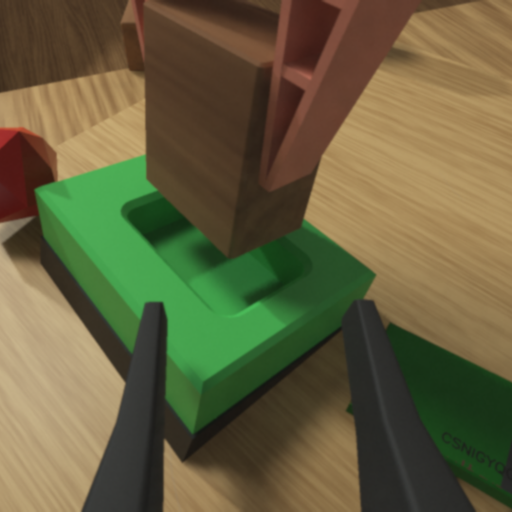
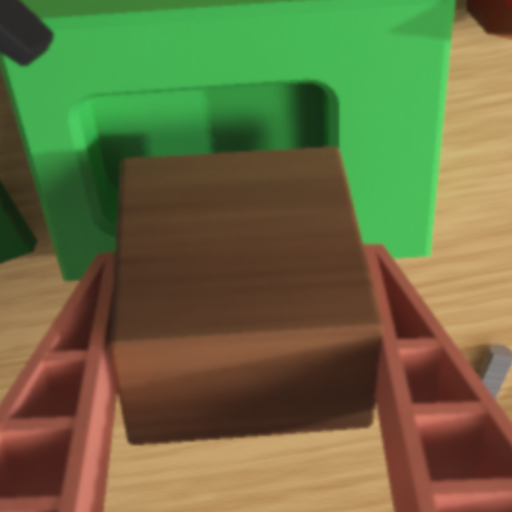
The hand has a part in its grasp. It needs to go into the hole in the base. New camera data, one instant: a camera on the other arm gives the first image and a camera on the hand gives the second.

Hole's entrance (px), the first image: (213, 235)
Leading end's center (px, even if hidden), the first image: (220, 202)
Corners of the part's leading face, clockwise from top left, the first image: (147, 179), (212, 159), (299, 227), (230, 259)
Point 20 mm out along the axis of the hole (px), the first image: (222, 182)
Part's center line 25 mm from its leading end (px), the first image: (229, 127)
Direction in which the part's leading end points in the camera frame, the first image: [-0.08, 0.73, 0.68]
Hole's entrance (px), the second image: (210, 164)
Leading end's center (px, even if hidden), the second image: (233, 203)
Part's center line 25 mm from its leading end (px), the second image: (240, 284)
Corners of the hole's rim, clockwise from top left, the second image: (73, 103), (329, 86), (330, 217), (104, 233)
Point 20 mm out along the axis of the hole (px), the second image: (209, 224)
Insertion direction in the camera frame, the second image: [-0.05, -0.69, 0.73]
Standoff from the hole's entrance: 7.9 mm
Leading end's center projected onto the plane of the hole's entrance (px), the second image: (232, 180)
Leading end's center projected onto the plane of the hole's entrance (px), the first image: (217, 222)
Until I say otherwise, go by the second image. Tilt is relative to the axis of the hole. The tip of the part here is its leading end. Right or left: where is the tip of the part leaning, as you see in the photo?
left
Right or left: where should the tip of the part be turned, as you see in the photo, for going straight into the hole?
right
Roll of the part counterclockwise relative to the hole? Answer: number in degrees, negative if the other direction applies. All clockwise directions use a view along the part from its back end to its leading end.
-3
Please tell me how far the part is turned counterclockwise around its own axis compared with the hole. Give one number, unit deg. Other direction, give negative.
-3
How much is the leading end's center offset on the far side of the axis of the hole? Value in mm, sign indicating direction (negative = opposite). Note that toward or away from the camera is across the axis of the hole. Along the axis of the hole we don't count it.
4.5
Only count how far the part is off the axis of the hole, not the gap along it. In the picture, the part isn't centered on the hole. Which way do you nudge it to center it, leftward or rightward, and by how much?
Leftward, 4.8 mm
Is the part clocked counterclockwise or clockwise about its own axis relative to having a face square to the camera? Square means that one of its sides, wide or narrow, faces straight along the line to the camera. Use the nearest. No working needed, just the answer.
Clockwise
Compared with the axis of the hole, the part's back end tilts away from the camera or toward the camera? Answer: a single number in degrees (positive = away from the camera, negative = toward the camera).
-1
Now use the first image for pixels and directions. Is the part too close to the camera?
No.
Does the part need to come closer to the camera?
Yes.
